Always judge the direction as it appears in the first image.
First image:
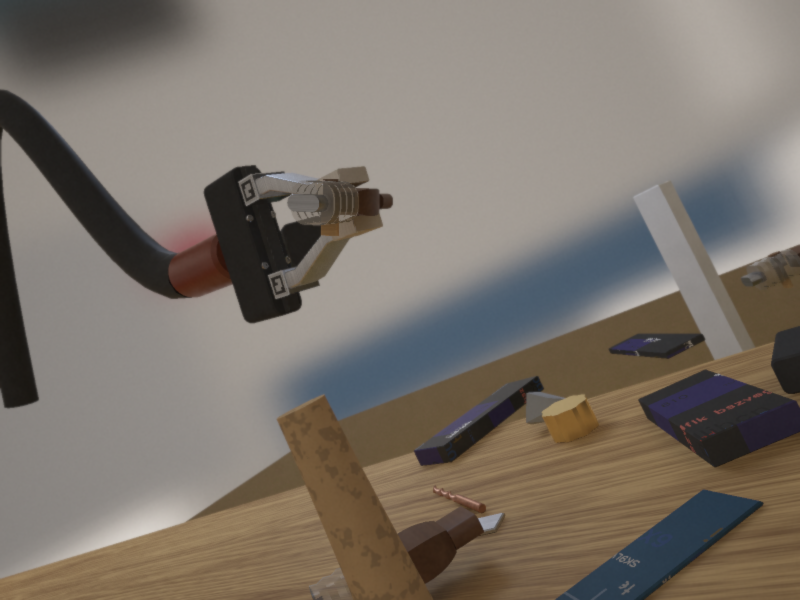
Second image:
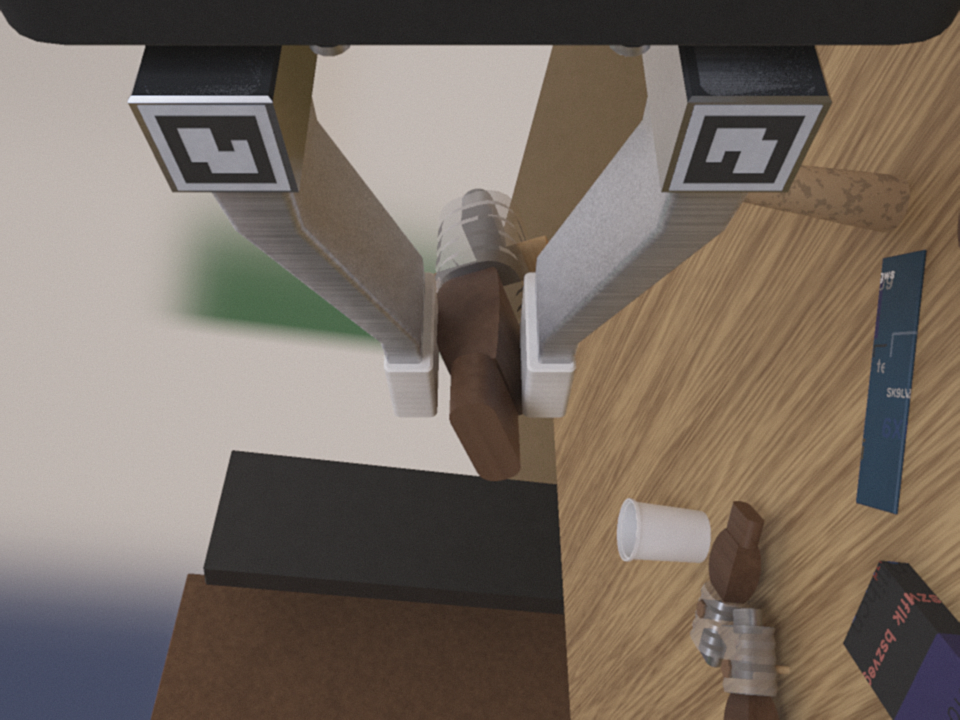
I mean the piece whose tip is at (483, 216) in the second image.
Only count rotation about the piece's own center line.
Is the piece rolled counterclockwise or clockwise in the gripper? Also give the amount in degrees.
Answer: clockwise, 19.3°
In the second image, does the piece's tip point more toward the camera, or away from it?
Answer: away
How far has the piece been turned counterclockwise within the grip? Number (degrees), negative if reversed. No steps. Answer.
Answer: -19.3
